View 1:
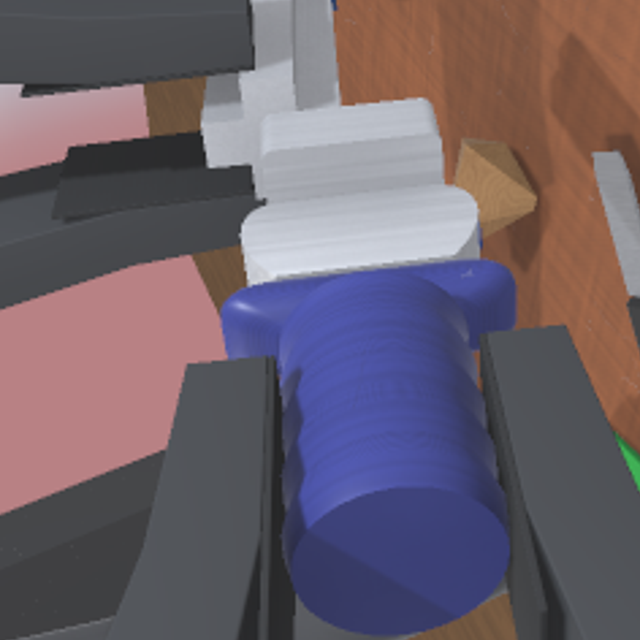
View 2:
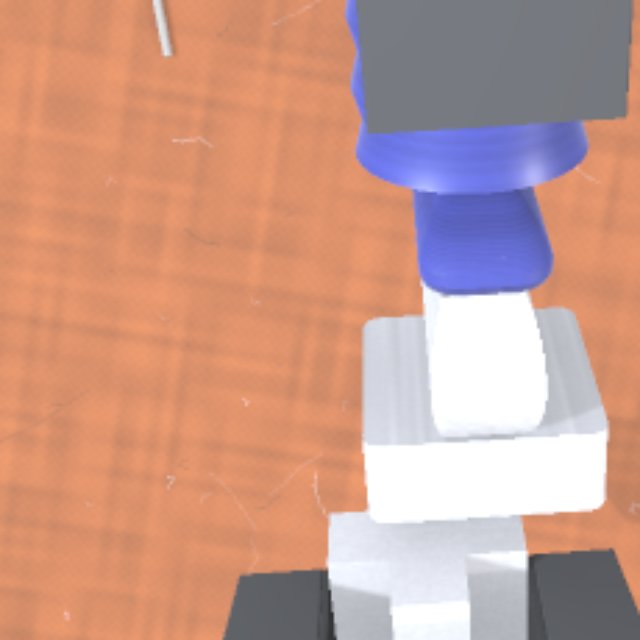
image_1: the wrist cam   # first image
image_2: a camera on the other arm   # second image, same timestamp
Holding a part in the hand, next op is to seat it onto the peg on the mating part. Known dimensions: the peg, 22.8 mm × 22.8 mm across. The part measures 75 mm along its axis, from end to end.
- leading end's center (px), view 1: [353, 176]
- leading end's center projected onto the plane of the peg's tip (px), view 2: [479, 460]
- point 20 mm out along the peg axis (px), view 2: [417, 392]
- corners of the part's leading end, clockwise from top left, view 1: [260, 114], [431, 95], [439, 234], [279, 253]
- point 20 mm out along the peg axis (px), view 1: [272, 209]
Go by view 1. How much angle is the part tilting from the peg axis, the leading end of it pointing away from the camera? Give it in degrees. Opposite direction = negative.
-0.3
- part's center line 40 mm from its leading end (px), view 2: [471, 151]
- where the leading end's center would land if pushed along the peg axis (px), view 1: [352, 168]
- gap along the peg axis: 2 mm
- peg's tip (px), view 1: [274, 139]
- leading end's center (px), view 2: [478, 445]
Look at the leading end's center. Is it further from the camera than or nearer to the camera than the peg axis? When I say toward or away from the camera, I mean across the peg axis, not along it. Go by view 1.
further
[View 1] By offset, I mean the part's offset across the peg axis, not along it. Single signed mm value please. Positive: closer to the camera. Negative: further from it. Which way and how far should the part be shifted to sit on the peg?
7
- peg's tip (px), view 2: [425, 531]
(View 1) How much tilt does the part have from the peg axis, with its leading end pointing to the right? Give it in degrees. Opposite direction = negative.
-0.7
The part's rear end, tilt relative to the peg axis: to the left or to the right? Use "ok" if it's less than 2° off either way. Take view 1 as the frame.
ok
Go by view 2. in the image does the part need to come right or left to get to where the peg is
left
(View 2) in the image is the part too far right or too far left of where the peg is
too far right
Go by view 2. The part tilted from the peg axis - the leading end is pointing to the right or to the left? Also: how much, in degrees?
left, 0.3°
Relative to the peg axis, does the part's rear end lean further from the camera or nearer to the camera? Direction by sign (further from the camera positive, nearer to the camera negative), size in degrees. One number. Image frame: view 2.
0.7
